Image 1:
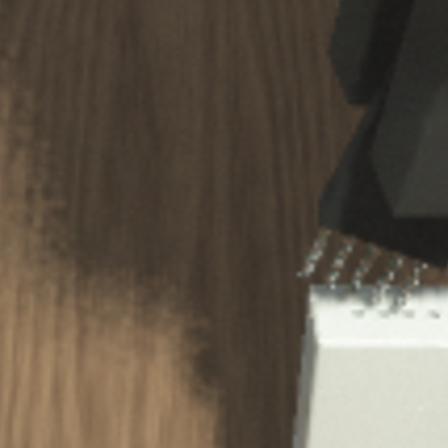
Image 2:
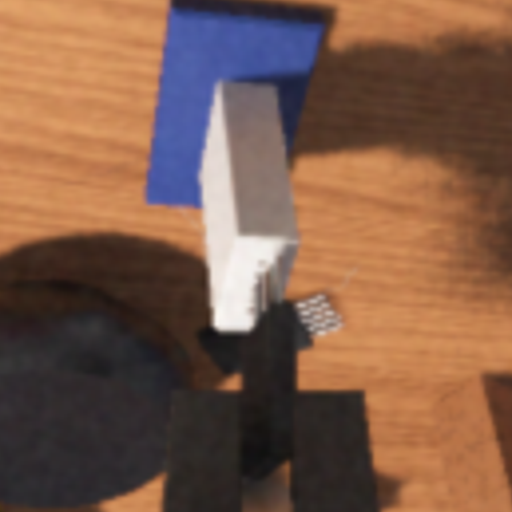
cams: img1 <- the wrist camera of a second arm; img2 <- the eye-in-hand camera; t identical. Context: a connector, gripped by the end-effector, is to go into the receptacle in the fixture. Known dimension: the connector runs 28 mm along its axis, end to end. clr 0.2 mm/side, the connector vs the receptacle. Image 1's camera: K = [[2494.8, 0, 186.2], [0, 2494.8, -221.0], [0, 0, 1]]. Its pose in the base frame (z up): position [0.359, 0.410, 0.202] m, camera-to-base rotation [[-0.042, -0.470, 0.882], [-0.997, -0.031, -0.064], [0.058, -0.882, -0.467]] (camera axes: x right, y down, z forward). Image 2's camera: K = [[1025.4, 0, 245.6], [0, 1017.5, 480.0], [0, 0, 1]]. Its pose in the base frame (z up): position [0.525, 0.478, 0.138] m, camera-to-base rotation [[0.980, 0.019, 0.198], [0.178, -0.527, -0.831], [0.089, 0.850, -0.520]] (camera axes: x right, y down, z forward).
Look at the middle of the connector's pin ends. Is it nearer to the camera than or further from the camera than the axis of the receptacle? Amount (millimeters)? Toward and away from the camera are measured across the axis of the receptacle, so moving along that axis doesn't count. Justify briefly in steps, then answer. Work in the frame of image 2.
Image 2: tip at (266, 272), receptacle at (256, 288)
Image 1: tip at (351, 291), receptacle at (407, 312)
Let g be the gap along the axis, d the offset away from image 2's camera, and s the offset to the right in image 2
s ≈ 1.7 mm
In image 2 it looks -2.0 mm out along the axis: 0.74 g + 0.67 d - 0.01 s = -2.0
In image 1 it looks -5.9 mm across the axis (right is positive): 0.89 d - 0.46 s = -5.9
Solving: g = 2.5 mm, d = -5.8 mm
Answer: 5.8 mm nearer

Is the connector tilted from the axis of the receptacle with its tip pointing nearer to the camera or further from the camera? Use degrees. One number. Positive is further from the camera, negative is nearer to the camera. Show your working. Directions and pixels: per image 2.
If it were straight, the connector would be seen about 47° from end-on
It's seen about 64° from end-on
Its back end leans 64 - 47 = 17° further from the camera, so its tip points nearer to the camera
Answer: -17

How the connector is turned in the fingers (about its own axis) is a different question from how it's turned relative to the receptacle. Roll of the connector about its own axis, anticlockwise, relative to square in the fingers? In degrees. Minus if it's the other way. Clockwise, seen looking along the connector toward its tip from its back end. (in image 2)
-17

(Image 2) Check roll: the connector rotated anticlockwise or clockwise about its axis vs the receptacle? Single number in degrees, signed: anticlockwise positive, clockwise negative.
-6

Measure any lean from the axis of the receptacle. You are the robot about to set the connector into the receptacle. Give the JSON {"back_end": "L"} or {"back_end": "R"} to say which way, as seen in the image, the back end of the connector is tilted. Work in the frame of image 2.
{"back_end": "L"}

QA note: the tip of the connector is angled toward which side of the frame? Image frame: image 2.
Right
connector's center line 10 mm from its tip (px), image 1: (390, 218)
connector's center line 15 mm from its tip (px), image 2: (266, 374)
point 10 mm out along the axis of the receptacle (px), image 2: (262, 341)
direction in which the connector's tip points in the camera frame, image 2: [0.00, -0.97, 0.24]
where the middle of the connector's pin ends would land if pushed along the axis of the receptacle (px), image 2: (264, 258)
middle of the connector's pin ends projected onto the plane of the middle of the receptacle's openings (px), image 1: (348, 311)

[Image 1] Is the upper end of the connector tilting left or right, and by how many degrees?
Right, 18 degrees

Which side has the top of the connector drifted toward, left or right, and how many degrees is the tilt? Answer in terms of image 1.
Right, 18°
